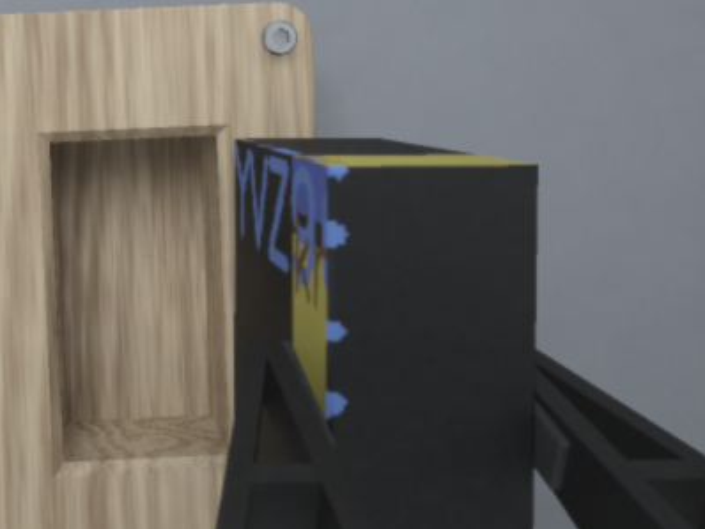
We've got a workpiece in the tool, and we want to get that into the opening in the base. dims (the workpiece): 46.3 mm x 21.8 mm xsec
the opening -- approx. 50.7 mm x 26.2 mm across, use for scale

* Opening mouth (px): (140, 302)
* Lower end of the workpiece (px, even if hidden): (303, 287)
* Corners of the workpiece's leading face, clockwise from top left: (237, 141), (371, 141), (369, 431), (236, 433)
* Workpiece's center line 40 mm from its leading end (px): (406, 370)
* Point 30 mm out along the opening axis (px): (163, 361)
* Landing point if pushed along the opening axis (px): (301, 285)
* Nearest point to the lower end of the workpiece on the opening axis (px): (141, 304)
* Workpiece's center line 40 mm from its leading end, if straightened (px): (402, 370)

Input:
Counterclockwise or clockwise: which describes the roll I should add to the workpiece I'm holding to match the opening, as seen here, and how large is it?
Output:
Counterclockwise, 2°.

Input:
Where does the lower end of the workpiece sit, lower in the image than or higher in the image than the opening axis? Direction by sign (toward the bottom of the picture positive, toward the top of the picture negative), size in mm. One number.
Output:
-2

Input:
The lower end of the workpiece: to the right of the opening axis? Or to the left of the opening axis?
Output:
Right
